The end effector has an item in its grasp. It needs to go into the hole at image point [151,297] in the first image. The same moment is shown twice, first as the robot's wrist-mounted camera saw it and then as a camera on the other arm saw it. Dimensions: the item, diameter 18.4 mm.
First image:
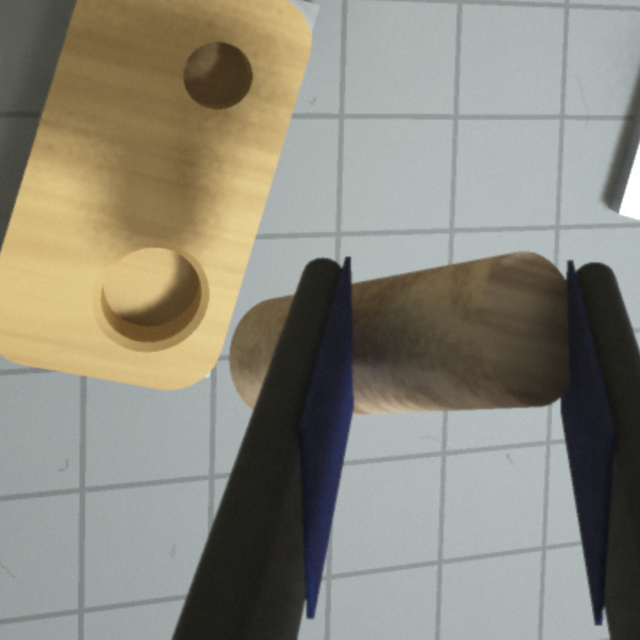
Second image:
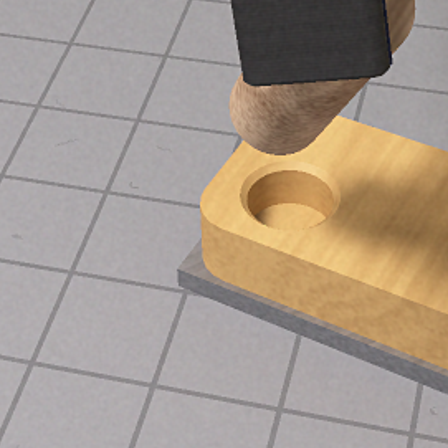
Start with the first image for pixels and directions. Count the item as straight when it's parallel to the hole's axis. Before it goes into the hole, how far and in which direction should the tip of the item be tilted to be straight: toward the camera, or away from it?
16° toward the camera
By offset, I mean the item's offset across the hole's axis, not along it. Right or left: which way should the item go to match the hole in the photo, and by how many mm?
Left, 19.5 mm
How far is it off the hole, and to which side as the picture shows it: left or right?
19.5 mm to the right
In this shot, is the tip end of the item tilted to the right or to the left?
It's tilted to the left.
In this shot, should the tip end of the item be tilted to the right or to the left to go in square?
It should be tilted to the right.
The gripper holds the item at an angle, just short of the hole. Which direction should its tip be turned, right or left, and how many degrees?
Right, 31 degrees
